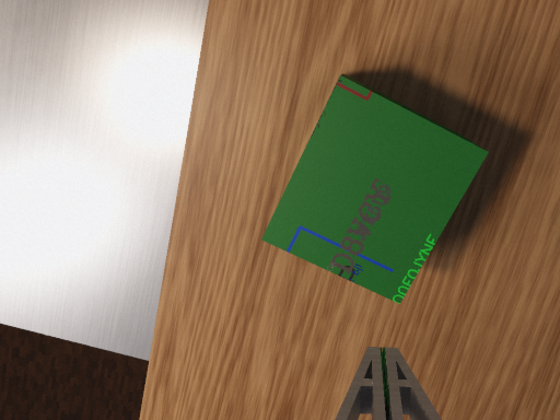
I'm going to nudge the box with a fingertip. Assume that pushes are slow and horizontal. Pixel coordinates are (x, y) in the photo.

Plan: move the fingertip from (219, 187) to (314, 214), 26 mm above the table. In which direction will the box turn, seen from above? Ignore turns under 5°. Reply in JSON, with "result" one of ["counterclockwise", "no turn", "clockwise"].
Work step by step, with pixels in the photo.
In the photo, it goes mostly right.
The center of mass is at (370, 183).
The push's line passes below the center of mass.
Pushing right, below the center of mass, turns it counterclockwise.
Answer: {"result": "counterclockwise"}
